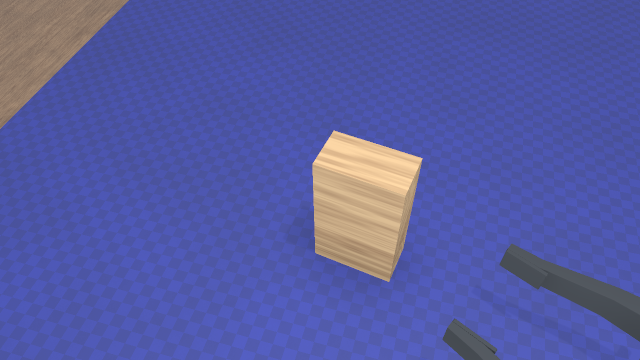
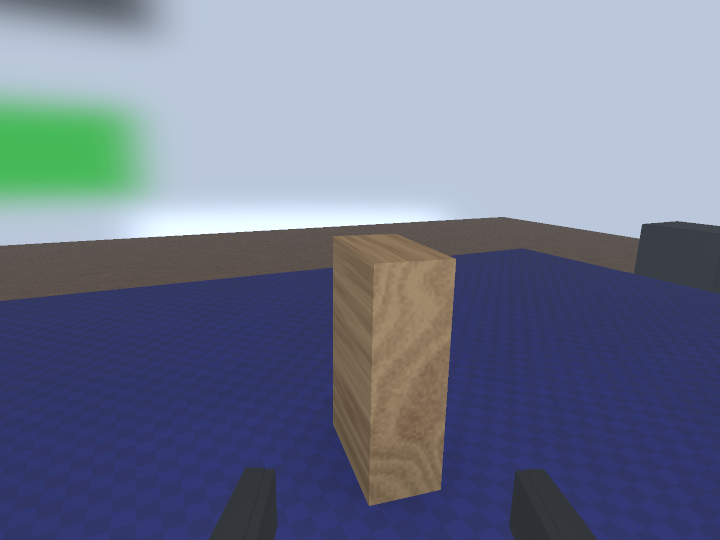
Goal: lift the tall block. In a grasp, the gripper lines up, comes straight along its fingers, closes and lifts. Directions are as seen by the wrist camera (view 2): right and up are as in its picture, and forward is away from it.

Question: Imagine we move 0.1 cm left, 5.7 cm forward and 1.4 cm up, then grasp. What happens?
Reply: It slips out as the fingers close.

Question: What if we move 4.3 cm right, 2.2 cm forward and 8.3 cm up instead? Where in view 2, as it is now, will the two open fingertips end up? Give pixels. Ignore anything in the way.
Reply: [441, 167] and [633, 170]

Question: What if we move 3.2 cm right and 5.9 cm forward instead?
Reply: [392, 415] and [543, 416]
